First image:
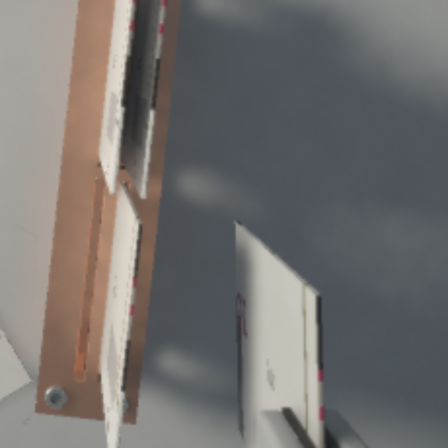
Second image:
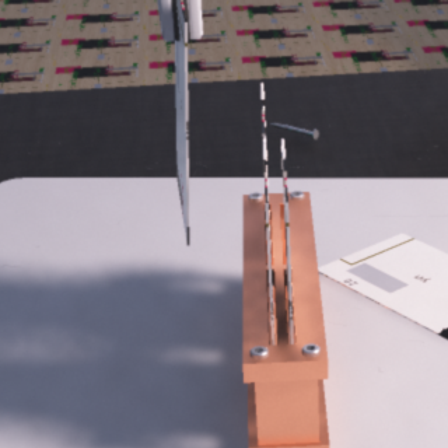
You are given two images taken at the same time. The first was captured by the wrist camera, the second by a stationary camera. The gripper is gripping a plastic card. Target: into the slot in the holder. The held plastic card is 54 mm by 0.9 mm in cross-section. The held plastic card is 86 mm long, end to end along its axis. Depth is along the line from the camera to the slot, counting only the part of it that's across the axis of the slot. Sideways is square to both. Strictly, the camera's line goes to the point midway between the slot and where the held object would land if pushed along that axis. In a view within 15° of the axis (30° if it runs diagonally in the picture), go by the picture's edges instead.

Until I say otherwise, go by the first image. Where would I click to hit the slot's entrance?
[90, 279]
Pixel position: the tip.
[238, 323]
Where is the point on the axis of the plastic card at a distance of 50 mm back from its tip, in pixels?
[276, 390]
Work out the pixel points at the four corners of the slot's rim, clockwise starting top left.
[96, 179], [105, 180], [84, 380], [74, 379]
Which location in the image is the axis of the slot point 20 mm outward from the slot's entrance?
[92, 302]
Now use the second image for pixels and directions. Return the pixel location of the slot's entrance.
[285, 232]
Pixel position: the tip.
[183, 212]
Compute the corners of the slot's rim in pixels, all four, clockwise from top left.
[280, 203], [286, 203], [290, 263], [283, 264]
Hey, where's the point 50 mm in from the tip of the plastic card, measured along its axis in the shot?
[181, 91]
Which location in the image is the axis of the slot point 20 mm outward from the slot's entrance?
[283, 185]
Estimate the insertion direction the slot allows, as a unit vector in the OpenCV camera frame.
[0.02, 0.83, 0.56]
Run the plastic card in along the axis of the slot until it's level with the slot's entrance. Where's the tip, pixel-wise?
[184, 231]
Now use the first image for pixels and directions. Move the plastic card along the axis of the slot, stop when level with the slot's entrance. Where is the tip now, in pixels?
[232, 313]
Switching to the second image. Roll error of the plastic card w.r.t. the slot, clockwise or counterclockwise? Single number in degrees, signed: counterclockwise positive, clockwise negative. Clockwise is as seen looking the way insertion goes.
+6
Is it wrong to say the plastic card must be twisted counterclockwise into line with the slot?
Yes
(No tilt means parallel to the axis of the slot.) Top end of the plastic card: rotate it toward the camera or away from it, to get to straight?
Away
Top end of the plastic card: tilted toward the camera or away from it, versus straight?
Toward
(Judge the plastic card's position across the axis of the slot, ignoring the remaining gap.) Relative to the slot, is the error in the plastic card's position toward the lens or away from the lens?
Away from the lens
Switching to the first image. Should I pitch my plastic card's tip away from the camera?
No.
